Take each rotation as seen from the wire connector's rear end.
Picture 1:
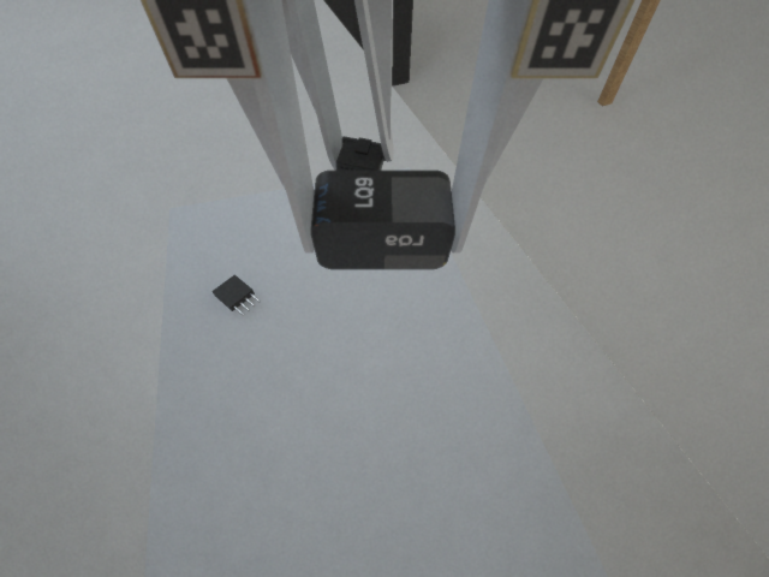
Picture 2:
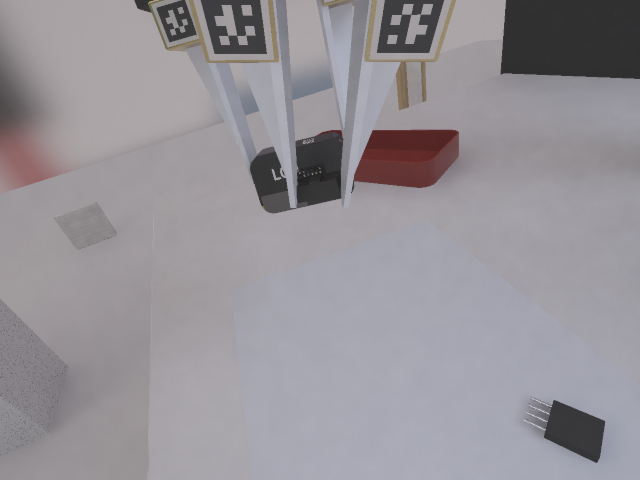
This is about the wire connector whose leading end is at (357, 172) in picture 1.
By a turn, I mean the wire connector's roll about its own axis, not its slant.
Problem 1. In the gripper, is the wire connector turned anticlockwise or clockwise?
anticlockwise
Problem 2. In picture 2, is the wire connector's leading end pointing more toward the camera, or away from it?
away
